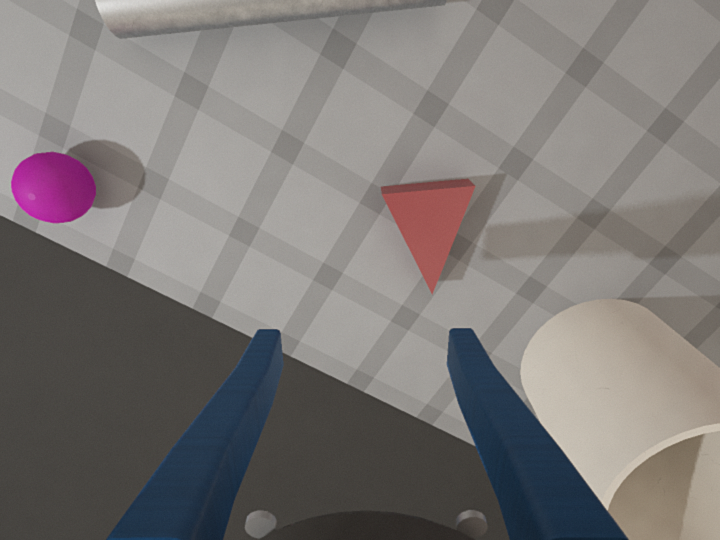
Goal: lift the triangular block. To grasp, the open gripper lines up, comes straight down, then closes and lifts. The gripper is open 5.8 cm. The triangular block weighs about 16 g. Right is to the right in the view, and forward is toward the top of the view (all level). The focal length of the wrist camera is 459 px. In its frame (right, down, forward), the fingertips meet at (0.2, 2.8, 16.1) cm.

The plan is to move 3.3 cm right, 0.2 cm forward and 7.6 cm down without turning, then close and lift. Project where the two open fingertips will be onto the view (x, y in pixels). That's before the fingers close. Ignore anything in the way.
(372, 262) and (488, 262)

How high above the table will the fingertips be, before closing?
1.0 cm

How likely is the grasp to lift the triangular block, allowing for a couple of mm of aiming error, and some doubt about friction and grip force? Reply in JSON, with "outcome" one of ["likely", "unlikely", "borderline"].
{"outcome": "likely"}

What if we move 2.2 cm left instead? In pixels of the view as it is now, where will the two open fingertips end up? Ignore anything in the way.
(220, 348) and (385, 348)

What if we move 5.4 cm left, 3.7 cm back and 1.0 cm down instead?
(158, 412) and (301, 412)

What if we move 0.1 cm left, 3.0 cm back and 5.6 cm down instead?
(302, 337) and (421, 337)

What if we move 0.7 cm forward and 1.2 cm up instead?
(274, 351) and (455, 351)
